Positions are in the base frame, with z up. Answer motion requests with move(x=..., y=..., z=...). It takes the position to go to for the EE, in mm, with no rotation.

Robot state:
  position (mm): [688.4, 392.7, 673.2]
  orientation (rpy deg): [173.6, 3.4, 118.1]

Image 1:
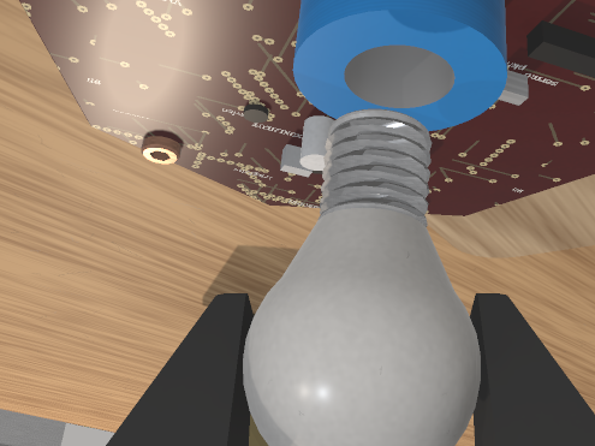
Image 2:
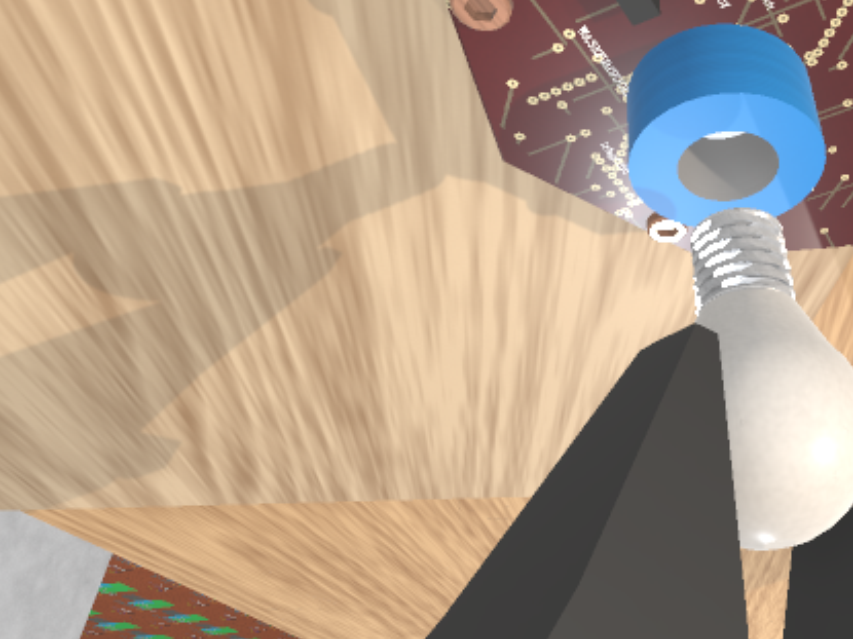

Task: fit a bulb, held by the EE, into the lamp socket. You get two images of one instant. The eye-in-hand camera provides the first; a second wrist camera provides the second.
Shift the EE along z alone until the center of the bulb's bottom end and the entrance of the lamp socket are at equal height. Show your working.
Now at [688.4, 392.7, 673.2]
Move by [0.0, 0.0, -9.0]
x: 688.4 + 0.0 = 688.4
y: 392.7 + 0.0 = 392.7
z: 673.2 - 9.0 = 664.2
So: move(x=688.4, y=392.7, z=664.2)

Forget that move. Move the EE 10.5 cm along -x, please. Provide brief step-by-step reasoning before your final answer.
Now at [688.4, 392.7, 673.2]
Move by [-105.0, 0.0, 0.0]
x: 688.4 - 105.0 = 583.4
y: 392.7 + 0.0 = 392.7
z: 673.2 + 0.0 = 673.2
So: move(x=583.4, y=392.7, z=673.2)
